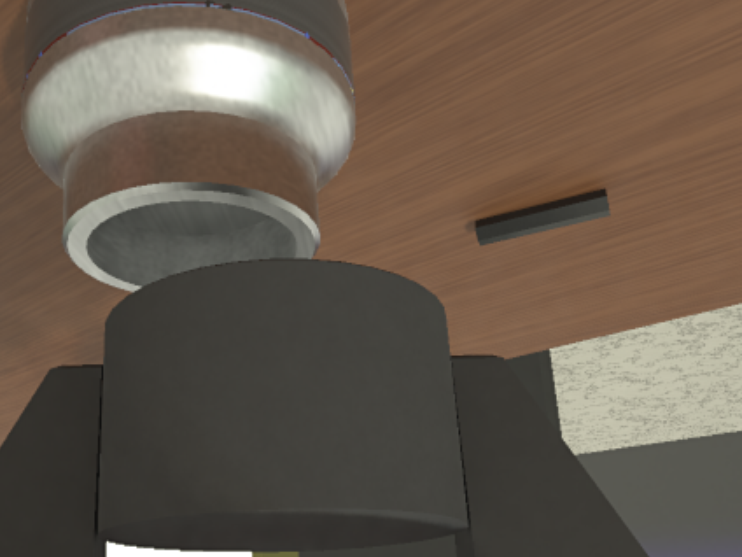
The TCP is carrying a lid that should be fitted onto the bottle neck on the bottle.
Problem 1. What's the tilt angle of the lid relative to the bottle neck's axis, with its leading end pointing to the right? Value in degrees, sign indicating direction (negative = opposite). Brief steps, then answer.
Leading end at (274, 333)
20 mm back along its center line: (279, 472)
If it were straight, that would be at (280, 472)
The difference has a component of 1.3 px to the left
At about 7.38 px/mm, that's 1.3 / 7.38 = 0.2 mm
Its back end leans asin(0.2 / 20) = 1° that way, so its leading end points to the right
So: 1
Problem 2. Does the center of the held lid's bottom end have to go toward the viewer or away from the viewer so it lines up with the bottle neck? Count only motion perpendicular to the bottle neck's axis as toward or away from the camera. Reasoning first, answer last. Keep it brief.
Leading end at (274, 333), bottle neck at (192, 252)
Gap along the axis ≈ 19.6 mm
Pushed straight on, it lands at (269, 209)
Its miss has a component of 41.6 px toward the viewer
Scale that way ≈ 2.89 px/mm
Offset = 41.6 / 2.89 = 14.4 mm
So: Away
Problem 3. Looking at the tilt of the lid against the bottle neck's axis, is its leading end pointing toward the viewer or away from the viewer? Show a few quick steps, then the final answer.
If it were straight, the lid would be seen about 71° from end-on
It's seen about 69° from end-on
Its back end leans 71 - 69 = 2° toward the viewer, so its leading end points away from the viewer
So: Away
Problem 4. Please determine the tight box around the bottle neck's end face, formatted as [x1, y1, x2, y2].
[67, 190, 315, 298]
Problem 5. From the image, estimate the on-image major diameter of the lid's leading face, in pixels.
340
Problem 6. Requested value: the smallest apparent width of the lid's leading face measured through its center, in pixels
125
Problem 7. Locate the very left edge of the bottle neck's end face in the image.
(70, 255)
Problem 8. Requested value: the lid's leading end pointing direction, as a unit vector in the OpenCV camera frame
[-0.02, -0.95, 0.30]
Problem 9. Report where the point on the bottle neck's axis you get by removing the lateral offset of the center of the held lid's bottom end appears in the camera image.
(194, 365)
